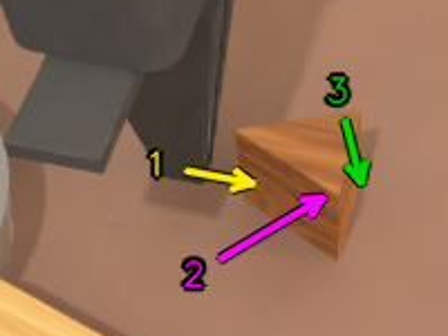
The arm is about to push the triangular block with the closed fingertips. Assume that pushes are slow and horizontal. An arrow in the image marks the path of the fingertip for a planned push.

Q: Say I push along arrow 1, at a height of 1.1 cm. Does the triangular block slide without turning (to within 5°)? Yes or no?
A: Yes
